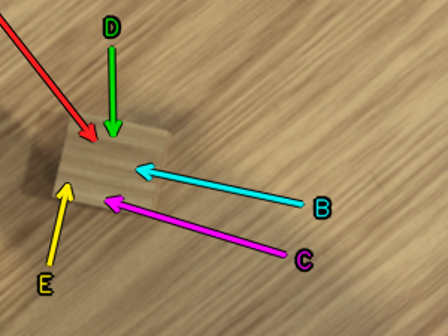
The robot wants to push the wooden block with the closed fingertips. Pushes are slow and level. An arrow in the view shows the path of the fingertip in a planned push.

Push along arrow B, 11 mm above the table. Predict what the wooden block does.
It slides along with almost no turn.
